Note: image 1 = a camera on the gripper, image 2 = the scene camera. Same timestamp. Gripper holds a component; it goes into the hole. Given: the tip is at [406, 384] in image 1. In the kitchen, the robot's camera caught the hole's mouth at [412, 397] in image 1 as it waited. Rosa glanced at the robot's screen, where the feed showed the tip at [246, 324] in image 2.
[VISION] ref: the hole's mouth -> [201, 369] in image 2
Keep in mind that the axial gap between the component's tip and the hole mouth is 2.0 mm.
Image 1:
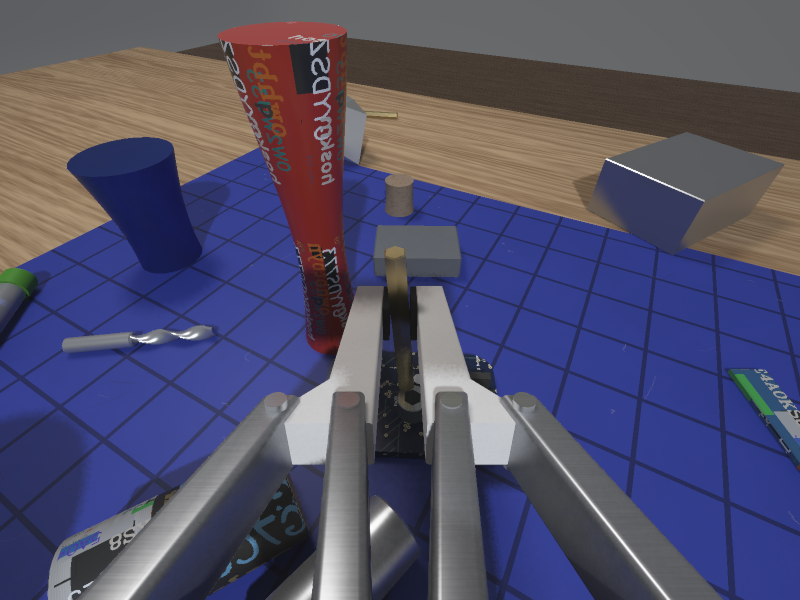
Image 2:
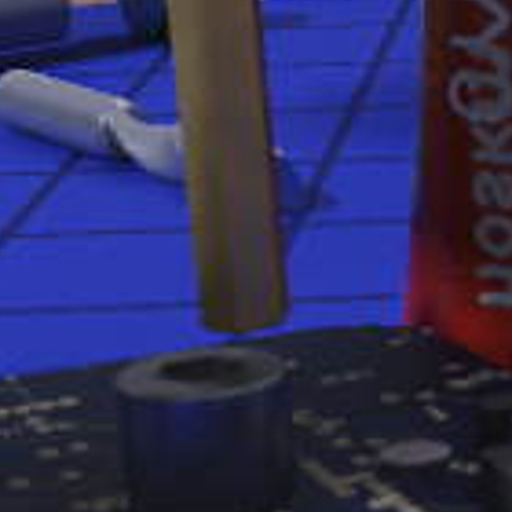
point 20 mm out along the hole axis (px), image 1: [413, 367]
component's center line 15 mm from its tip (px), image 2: [226, 126]
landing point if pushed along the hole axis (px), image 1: [406, 387]
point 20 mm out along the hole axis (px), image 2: [178, 101]
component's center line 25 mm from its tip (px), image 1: [403, 345]
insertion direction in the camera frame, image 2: [0.05, 0.96, 0.26]

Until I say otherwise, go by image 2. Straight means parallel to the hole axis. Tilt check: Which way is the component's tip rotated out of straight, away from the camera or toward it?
The tip is rotated 3° toward the camera.

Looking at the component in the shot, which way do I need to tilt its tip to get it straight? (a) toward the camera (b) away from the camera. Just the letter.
b
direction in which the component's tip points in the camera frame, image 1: [0.06, 0.73, 0.68]
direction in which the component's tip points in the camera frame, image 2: [0.07, 0.98, 0.20]

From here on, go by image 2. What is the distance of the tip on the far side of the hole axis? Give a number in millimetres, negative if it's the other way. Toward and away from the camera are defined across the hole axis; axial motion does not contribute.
4
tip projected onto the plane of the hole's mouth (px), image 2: [248, 351]

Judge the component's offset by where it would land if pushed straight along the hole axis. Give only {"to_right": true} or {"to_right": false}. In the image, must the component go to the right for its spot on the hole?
{"to_right": false}
